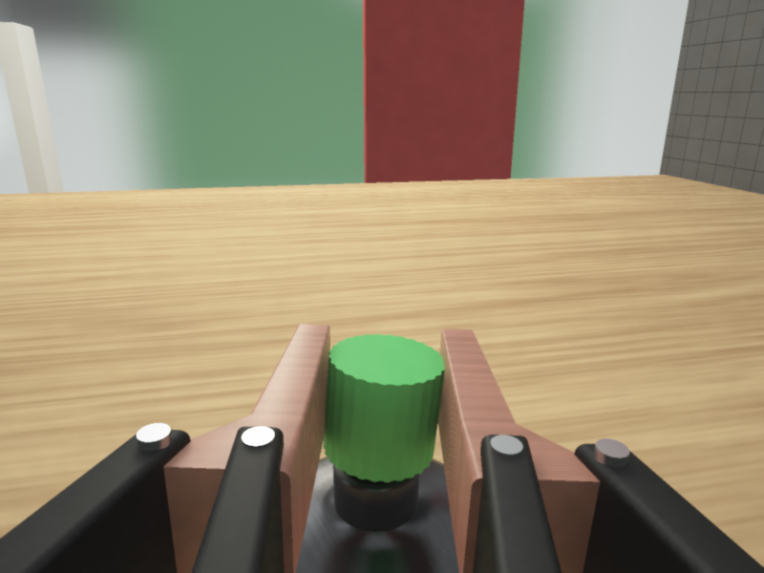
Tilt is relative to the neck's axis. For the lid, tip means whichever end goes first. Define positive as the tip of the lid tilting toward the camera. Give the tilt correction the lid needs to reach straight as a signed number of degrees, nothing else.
-2

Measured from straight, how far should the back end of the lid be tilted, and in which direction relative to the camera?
2°, toward the camera

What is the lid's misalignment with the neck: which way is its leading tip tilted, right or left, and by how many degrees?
Left, 5 degrees

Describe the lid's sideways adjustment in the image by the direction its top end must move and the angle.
Left, 5°

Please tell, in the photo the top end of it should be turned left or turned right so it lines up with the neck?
left
